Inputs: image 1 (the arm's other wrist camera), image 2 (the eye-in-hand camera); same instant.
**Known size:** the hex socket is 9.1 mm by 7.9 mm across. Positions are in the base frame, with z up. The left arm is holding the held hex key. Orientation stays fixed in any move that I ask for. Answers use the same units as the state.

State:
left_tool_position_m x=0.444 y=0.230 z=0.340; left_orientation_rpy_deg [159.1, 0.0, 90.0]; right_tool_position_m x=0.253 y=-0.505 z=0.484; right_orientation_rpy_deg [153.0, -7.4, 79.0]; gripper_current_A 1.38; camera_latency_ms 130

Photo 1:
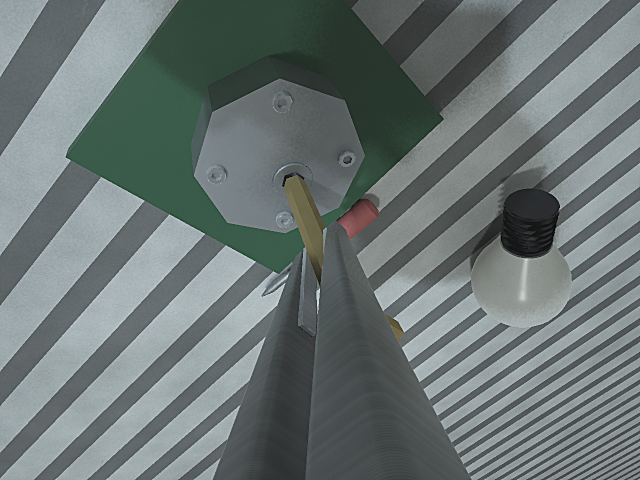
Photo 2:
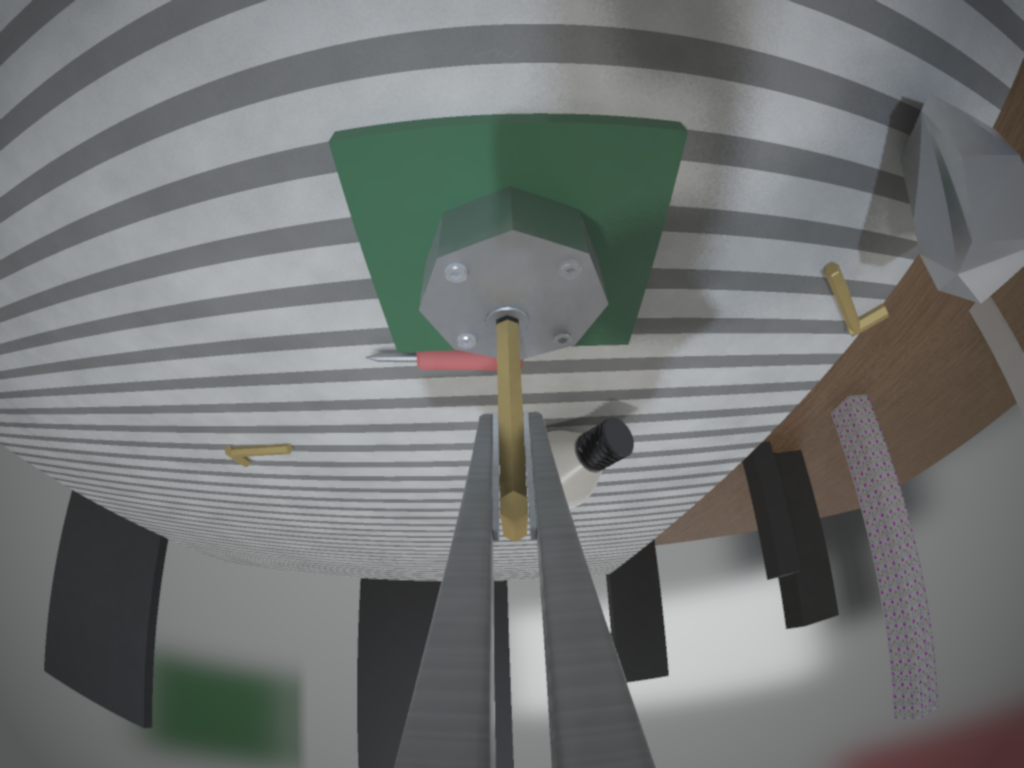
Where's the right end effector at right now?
x=0.253 y=-0.505 z=0.484

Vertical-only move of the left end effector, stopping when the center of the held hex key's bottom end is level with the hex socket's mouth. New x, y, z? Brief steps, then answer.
Now at x=0.444 y=0.230 z=0.340
Move by x=0.000 y=0.000 z=-0.002
x: 0.444 + 0.000 = 0.444
y: 0.230 + 0.000 = 0.230
z: 0.340 - 0.002 = 0.338
Answer: x=0.444 y=0.230 z=0.338
